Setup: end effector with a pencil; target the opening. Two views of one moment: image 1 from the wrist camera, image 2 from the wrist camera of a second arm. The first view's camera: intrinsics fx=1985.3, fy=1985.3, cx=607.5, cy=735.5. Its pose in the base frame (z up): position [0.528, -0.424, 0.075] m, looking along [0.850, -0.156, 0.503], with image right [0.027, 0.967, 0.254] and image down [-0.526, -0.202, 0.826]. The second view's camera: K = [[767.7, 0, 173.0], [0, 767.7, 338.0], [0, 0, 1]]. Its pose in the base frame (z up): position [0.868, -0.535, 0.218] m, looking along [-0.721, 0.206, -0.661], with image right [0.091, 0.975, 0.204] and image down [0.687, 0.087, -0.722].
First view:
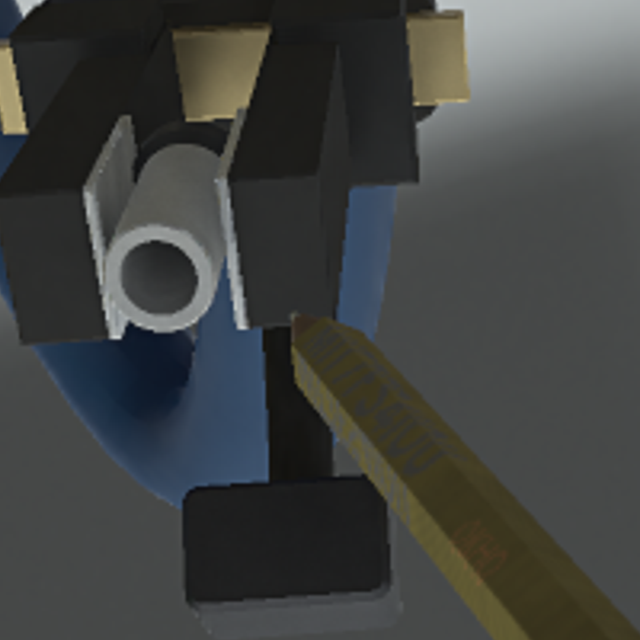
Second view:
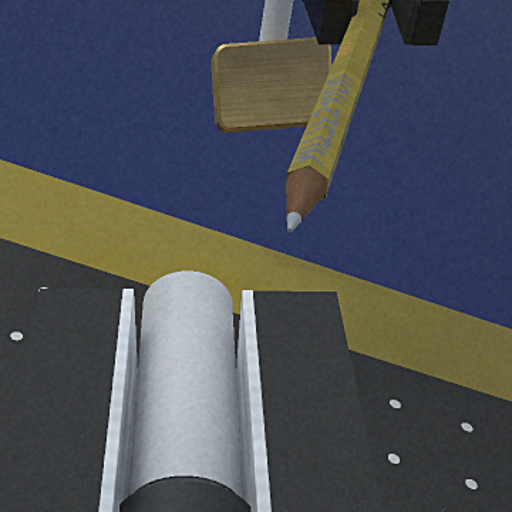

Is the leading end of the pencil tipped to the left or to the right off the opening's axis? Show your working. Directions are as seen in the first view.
Leading end at [294, 316]
50 mm back along its center line: [415, 460]
If it were straight, that would be at [268, 484]
The difference has a component of 136.6 px to the right
At about 10.33 px/mm, that's 136.6 / 10.33 = 13.2 mm
Its tail end leans asin(13.2 / 50) = 15° that way, so its leading end points to the left
=> Left
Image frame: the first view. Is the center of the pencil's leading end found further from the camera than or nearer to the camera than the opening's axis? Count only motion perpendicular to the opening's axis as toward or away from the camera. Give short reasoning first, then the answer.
The first view: leading end at [294, 316], opening at [158, 278]
The second view: leading end at [289, 230], opening at [187, 304]
Let g be the gap along the axis, d the offset away from the first view's camera, and s the offset to the right in the first view
s ≈ 16.9 mm
In the first view it looks -1.7 mm out along the axis: 0.33 g + 0.94 d - 0.09 s = -1.7
In the second view it looks 13.9 mm out along the axis: 0.65 g + 0.71 d + 0.28 s = 13.9
Solving: g = 23.2 mm, d = -8.3 mm
=> Nearer
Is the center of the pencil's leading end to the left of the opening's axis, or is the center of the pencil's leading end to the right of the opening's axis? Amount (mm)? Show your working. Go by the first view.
Leading end at [294, 316], opening at [158, 278]
Gap along the axis ≈ 23.1 mm
Pushed straight in, it lands at [303, 257]
Its miss has a component of 134.8 px to the right
Scale that way ≈ 8.0 px/mm
Offset = 134.8 / 8.0 = 16.8 mm
=> Right, 16.8 mm
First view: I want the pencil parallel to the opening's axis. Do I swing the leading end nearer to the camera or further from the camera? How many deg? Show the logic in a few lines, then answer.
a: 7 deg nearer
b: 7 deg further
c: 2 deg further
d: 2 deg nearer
Leading end at [294, 316]
50 mm back along its center line: [415, 460]
If it were straight, that would be at [268, 484]
The difference has a component of 54.7 px nearer to the camera
At about 9.47 px/mm, that's 54.7 / 9.47 = 5.8 mm
Its tail end leans asin(5.8 / 50) = 7° that way, so its leading end points further from the camera
=> a
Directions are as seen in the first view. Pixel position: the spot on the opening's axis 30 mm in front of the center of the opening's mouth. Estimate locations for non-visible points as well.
[130, 359]
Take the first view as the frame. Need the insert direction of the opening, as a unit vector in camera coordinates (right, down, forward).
[-0.08, -0.51, 0.86]
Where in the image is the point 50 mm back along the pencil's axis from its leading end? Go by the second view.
[333, 112]
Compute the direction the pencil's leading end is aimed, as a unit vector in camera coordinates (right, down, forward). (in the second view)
[-0.31, 0.64, -0.70]
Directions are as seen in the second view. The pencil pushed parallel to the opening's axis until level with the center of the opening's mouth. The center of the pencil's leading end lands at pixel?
[302, 312]
